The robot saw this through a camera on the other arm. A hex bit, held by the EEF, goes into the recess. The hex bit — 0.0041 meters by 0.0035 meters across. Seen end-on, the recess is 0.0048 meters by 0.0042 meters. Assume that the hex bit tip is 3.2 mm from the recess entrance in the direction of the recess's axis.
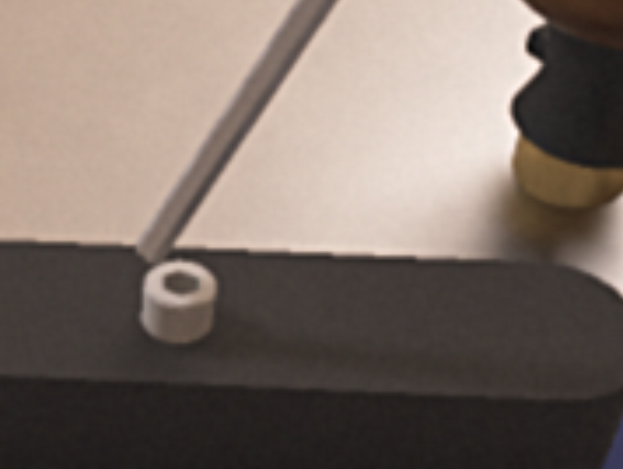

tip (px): (147, 256)
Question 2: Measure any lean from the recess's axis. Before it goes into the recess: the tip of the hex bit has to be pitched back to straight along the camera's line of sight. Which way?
Away from the lens
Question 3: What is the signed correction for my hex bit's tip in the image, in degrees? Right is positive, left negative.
28.6°
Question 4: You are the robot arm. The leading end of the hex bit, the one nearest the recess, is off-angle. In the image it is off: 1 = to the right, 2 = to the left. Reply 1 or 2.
2
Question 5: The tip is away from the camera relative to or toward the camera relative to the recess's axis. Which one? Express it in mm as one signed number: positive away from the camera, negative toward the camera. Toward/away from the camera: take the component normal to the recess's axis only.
0.6
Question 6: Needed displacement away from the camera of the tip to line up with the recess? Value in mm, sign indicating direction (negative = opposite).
-0.6
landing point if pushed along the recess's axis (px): (145, 276)
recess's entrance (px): (180, 282)
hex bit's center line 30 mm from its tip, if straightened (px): (162, 34)
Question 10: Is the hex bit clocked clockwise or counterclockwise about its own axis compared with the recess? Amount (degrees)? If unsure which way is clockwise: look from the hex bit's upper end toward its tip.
Unclear from this view: somewhere between 9.0 degrees clockwise and 29.0 degrees counterclockwise. A closer look or another angle would help.
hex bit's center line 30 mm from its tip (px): (290, 39)
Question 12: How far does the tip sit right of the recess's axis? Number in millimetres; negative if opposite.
-4.4
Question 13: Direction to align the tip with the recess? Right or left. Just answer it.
right
